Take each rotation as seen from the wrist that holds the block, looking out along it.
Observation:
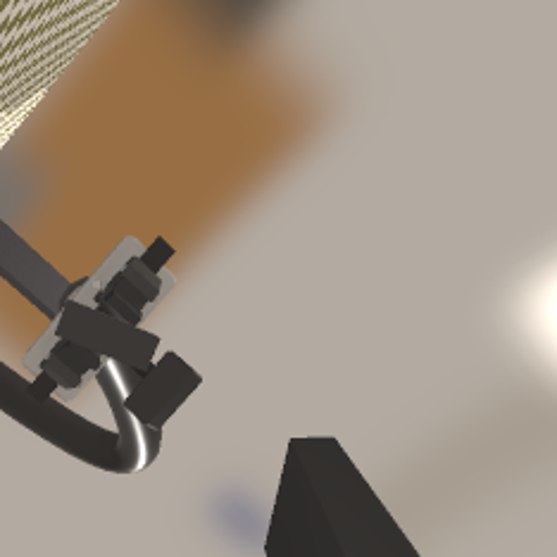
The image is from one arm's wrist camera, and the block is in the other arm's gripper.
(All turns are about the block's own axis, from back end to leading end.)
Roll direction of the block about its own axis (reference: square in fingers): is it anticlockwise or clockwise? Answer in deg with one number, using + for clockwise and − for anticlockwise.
19
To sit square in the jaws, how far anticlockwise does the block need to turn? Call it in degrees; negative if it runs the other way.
19
